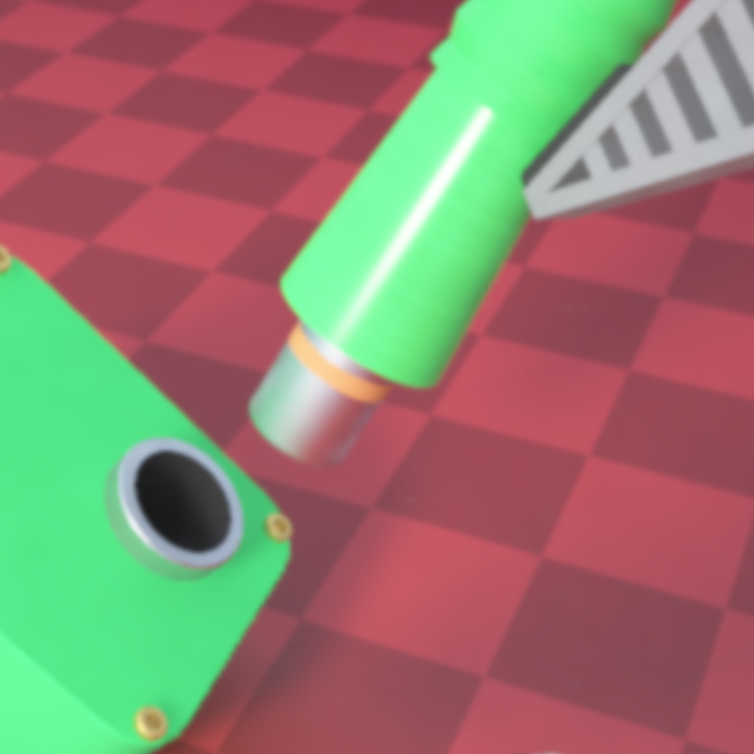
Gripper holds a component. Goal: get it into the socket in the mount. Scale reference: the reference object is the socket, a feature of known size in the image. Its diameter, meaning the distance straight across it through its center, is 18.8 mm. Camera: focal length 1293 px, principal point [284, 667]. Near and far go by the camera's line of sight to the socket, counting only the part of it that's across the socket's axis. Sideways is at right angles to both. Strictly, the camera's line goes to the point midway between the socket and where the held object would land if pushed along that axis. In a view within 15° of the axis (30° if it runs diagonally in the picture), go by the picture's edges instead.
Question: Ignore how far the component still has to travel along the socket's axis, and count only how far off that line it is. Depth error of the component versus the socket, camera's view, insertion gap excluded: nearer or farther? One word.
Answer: farther
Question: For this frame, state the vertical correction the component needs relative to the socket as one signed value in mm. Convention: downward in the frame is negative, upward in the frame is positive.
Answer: +3.1 mm
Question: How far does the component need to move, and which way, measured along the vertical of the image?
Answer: 3.1 mm toward the top
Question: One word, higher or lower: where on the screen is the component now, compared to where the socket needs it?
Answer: lower
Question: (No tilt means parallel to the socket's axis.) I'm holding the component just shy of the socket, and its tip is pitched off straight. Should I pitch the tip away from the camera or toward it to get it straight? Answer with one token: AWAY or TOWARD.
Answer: AWAY
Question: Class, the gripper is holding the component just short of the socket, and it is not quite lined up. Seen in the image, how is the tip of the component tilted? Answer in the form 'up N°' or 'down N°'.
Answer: down 16°
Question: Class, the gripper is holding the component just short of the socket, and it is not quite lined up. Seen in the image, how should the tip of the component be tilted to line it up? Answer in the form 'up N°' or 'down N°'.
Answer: up 16°
